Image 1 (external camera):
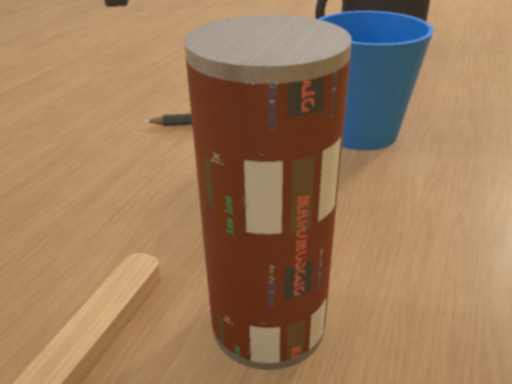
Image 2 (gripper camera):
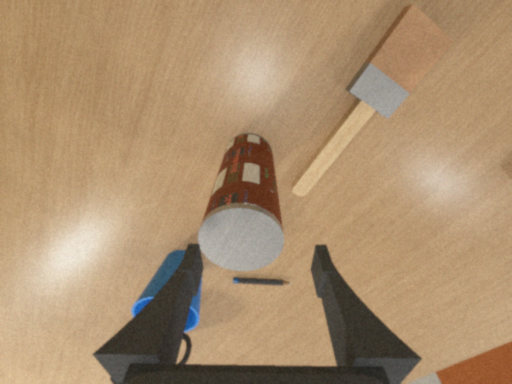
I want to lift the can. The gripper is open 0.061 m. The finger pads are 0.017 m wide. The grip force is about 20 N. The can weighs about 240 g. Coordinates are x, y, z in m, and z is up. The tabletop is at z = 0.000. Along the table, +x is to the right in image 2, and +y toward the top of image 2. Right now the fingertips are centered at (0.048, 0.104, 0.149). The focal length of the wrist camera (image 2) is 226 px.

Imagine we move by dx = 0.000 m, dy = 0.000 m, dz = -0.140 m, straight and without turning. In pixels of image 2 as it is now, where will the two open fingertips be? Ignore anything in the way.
(229, 155) and (286, 155)

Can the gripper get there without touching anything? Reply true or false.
false

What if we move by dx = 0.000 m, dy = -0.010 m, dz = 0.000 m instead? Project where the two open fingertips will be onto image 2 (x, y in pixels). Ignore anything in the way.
(204, 268) and (310, 269)

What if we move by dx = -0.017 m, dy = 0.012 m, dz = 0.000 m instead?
(167, 240) and (283, 241)

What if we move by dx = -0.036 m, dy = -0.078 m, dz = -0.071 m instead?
(191, 255) and (252, 255)

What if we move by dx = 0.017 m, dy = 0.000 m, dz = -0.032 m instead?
(237, 219) and (328, 220)

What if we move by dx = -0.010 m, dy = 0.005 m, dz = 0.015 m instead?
(173, 273) and (300, 275)

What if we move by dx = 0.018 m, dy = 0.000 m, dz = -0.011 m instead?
(236, 241) and (339, 242)

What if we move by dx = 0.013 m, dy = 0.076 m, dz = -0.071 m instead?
(231, 86) and (327, 87)

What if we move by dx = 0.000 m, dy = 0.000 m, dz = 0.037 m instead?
(182, 326) and (330, 328)
